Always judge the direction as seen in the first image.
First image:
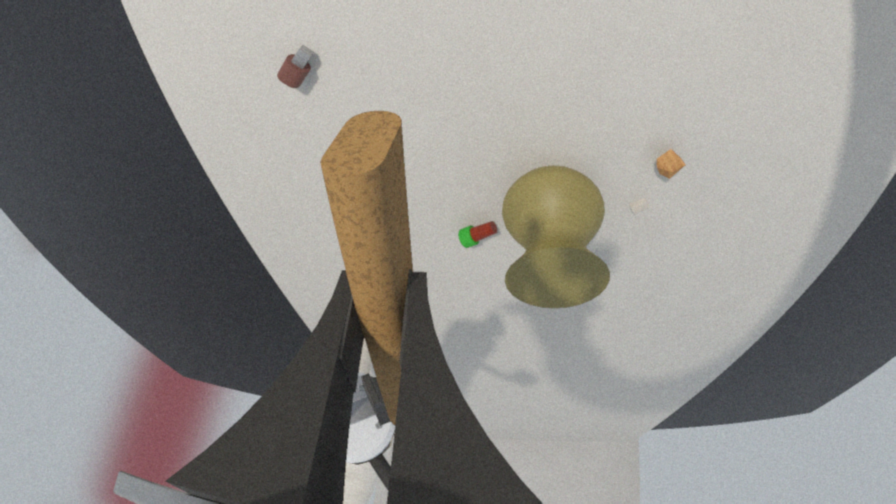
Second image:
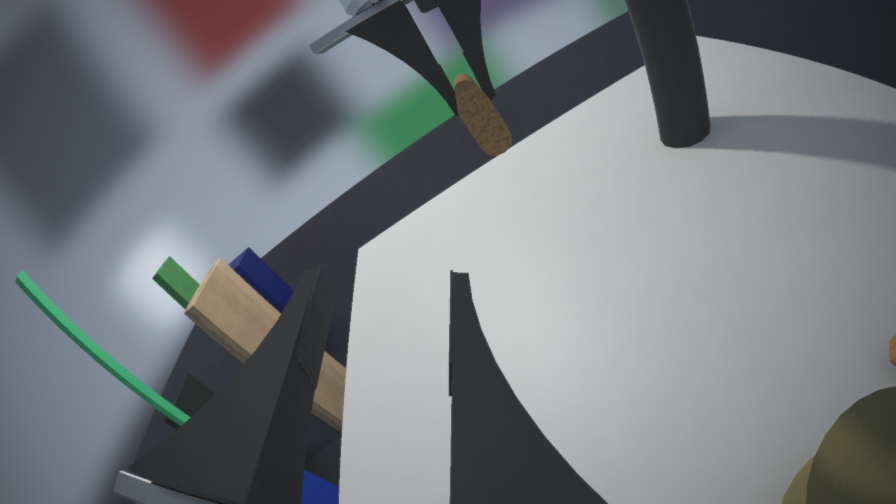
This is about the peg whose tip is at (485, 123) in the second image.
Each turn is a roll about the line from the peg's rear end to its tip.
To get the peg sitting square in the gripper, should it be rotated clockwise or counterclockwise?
Counterclockwise
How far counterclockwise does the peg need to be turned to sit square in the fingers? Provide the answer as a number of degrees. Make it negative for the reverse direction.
+6
